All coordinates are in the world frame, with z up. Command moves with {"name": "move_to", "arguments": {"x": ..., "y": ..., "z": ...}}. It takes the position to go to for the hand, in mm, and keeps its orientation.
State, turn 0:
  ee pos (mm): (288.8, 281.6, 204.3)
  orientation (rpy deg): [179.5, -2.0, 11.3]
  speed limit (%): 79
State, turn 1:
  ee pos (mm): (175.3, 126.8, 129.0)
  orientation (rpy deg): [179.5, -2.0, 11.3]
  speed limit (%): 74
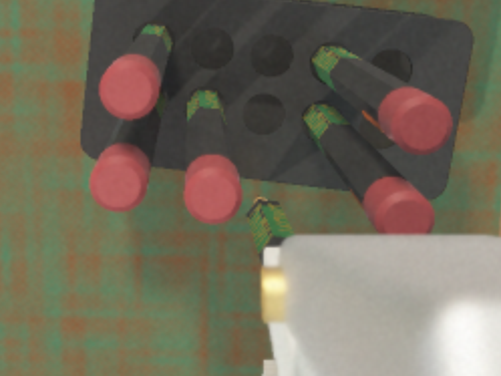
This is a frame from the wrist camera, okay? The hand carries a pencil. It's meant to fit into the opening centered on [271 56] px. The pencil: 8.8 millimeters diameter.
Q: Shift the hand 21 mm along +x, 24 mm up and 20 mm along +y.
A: {"name": "move_to", "arguments": {"x": 196.3, "y": 146.8, "z": 153.0}}
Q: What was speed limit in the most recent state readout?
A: 74%
